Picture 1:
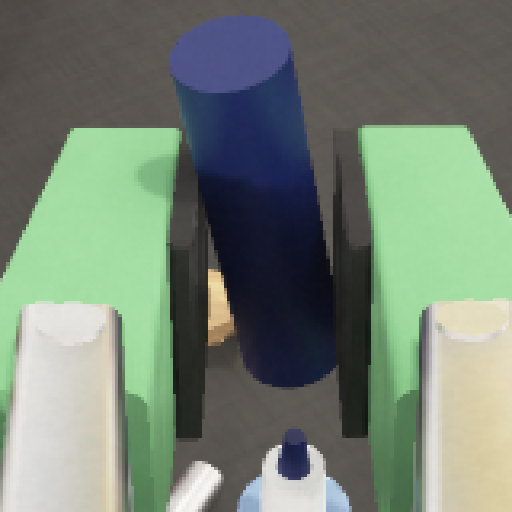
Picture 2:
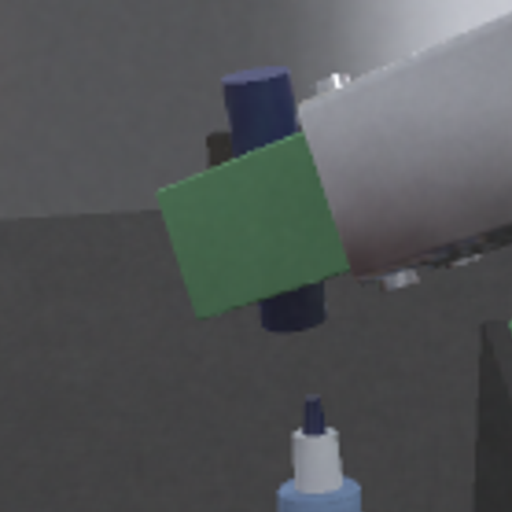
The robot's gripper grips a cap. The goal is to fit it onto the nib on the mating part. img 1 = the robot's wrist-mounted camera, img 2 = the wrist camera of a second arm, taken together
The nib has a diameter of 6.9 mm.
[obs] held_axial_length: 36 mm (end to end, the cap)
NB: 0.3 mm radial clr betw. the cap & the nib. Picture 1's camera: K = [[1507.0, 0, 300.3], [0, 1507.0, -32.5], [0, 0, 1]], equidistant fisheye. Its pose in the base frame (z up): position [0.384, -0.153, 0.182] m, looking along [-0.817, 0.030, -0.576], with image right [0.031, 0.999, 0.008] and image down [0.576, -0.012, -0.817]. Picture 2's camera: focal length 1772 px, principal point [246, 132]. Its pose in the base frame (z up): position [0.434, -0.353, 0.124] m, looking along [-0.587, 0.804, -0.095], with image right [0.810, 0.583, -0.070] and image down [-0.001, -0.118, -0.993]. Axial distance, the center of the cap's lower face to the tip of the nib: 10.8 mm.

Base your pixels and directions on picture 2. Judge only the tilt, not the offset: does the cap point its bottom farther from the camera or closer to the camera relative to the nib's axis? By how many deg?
farther, 7°
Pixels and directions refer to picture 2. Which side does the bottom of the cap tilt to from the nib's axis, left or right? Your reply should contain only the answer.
right
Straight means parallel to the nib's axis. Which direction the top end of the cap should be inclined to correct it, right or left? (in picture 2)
It should be inclined to the right.
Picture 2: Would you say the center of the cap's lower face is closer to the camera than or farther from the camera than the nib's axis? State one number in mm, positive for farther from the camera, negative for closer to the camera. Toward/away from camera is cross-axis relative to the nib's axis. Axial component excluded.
1.1
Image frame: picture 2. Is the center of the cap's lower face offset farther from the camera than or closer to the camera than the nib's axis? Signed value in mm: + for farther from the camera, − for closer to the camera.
1.1
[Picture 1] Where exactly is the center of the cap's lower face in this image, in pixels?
[293, 350]
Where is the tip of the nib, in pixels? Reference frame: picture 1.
[294, 436]
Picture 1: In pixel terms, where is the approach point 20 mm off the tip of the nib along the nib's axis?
[295, 301]
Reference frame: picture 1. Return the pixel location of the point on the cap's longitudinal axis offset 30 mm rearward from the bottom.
[241, 110]
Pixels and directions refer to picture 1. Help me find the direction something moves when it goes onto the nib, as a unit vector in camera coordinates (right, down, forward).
[-0.01, 0.82, 0.58]
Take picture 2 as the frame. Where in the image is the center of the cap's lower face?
[295, 321]
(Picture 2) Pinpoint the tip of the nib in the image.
[312, 397]
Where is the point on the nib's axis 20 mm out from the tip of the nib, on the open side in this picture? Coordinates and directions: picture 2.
[302, 258]
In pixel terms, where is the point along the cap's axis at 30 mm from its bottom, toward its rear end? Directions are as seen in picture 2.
[262, 117]
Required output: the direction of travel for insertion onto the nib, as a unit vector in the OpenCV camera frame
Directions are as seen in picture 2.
[0.07, 0.99, 0.10]
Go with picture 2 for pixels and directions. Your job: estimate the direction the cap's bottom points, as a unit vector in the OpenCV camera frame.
[0.16, 0.97, 0.20]
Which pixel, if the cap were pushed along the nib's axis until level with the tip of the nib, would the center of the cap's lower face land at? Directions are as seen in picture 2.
[300, 396]
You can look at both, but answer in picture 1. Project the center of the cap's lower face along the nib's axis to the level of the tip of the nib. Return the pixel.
[292, 420]
